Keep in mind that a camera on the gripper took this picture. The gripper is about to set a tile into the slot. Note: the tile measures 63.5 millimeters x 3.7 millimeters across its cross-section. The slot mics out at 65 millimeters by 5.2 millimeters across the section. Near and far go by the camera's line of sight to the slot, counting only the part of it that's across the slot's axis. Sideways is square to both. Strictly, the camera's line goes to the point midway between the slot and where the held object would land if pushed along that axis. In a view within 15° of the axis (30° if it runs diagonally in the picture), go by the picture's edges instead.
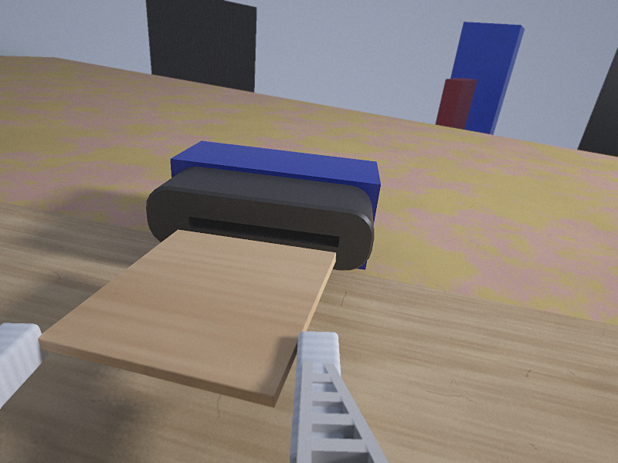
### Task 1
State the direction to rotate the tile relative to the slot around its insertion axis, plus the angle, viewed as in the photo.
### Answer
clockwise, 4°
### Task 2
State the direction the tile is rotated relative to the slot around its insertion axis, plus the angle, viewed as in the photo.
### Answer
counterclockwise, 4°
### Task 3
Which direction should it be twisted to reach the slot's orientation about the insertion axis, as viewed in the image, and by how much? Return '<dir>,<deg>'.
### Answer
clockwise,4
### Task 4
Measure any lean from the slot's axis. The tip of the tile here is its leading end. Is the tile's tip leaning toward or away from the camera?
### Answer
It's leaning toward the camera.
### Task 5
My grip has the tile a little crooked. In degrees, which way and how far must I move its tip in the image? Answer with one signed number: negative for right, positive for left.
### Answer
7°
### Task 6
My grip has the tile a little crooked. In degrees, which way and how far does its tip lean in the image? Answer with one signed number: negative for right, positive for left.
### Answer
-7°
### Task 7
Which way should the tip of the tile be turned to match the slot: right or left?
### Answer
Left
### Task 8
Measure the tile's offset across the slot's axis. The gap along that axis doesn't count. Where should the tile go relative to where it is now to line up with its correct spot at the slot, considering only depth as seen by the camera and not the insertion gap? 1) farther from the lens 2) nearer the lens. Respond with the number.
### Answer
1
